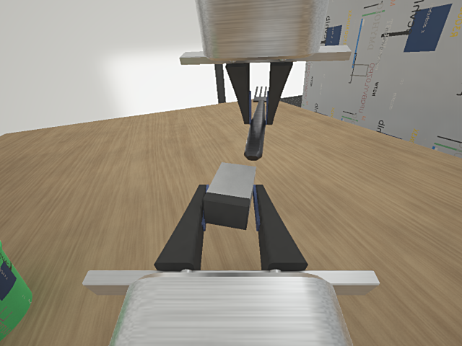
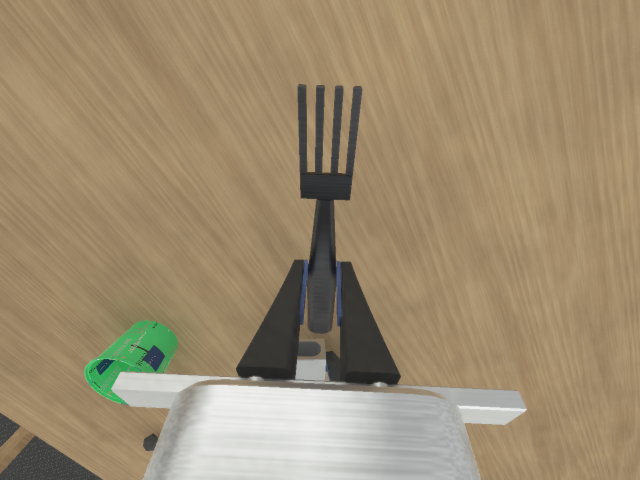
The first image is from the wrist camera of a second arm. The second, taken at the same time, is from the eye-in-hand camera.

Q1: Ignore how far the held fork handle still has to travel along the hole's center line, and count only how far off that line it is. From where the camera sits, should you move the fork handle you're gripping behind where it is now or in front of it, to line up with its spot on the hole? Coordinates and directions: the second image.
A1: Behind
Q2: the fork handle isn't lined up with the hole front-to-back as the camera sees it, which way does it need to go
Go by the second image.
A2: back, away from the camera
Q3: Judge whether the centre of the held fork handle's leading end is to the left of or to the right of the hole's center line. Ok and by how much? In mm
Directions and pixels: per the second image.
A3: 8 mm right
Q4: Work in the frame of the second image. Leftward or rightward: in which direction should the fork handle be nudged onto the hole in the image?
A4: Leftward
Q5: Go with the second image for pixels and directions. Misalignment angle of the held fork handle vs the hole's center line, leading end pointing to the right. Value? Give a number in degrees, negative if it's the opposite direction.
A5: 0
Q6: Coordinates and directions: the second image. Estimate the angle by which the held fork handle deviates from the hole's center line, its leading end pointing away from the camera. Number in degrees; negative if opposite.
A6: 16
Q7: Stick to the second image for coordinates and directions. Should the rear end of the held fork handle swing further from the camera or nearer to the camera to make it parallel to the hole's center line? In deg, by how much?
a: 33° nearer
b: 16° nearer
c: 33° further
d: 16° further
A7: d
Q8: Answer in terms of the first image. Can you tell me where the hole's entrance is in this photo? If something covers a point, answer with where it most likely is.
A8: [238, 175]
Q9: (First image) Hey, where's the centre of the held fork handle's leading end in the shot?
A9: [252, 158]
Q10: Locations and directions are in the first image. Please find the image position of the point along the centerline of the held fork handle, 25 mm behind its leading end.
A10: [255, 139]
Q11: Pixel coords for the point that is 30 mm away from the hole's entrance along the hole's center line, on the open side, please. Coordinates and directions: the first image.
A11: [244, 156]
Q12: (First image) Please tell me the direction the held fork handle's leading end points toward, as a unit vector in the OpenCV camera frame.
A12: [-0.18, 0.71, -0.68]
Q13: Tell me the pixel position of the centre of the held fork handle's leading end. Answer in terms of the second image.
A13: [319, 329]
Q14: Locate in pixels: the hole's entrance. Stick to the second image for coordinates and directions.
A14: [306, 348]
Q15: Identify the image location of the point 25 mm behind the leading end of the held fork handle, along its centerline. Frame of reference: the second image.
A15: [320, 305]
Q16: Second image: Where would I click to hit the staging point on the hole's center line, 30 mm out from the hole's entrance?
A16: [307, 312]
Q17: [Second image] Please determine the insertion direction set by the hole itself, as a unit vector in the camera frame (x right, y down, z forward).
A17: [-0.03, 0.90, 0.44]
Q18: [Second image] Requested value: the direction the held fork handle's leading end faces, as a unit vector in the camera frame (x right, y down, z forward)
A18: [-0.02, 0.74, 0.67]
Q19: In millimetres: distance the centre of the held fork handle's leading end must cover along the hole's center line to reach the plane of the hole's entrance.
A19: 20 mm
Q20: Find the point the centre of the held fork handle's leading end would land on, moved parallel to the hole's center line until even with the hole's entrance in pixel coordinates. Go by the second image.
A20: [318, 354]
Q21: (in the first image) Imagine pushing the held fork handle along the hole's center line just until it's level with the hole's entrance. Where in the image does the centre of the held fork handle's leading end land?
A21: [249, 171]
